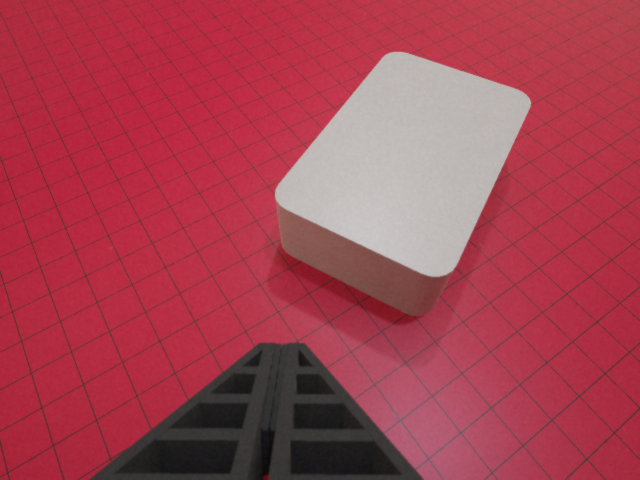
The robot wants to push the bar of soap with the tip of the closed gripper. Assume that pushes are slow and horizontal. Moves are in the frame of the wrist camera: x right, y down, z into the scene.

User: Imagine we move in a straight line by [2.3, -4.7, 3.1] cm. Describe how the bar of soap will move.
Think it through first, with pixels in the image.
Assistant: The push goes from [282, 362] to [355, 200].
In the image, it goes mostly up.
The center of mass is at [406, 169].
The push's line passes left of the center of mass.
Pushing up, left of the center of mass, turns it clockwise.
Answer: It slides, and turns clockwise by about 5° (seen from above).

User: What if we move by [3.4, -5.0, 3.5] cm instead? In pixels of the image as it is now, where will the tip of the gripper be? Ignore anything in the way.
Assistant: [386, 195]

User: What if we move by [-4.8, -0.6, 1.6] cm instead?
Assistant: [131, 330]
